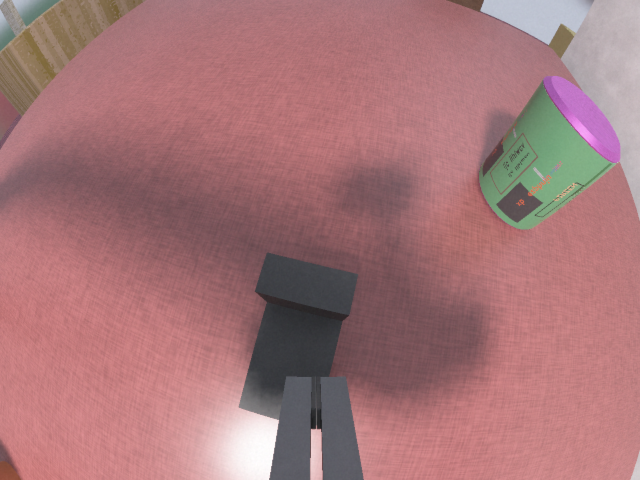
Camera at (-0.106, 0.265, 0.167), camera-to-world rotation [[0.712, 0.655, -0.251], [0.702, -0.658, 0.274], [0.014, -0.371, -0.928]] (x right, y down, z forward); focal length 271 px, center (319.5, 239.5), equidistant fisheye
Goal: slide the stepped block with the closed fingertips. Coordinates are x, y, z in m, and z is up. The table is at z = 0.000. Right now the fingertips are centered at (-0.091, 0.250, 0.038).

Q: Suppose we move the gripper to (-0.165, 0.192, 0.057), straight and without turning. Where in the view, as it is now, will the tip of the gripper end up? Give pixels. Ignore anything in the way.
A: (118, 346)

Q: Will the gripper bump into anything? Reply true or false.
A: false

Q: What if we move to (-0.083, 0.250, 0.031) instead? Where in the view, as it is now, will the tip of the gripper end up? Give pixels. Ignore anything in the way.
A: (327, 394)
